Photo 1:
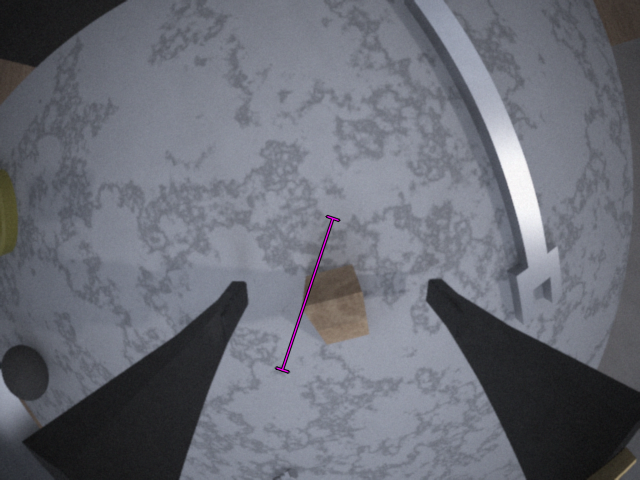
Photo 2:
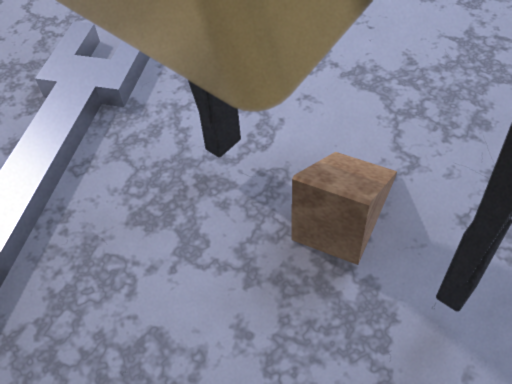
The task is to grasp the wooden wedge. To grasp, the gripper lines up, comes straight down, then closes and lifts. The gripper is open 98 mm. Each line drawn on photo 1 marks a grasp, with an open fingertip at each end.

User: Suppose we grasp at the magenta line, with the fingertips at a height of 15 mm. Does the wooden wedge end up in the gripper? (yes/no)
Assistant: no
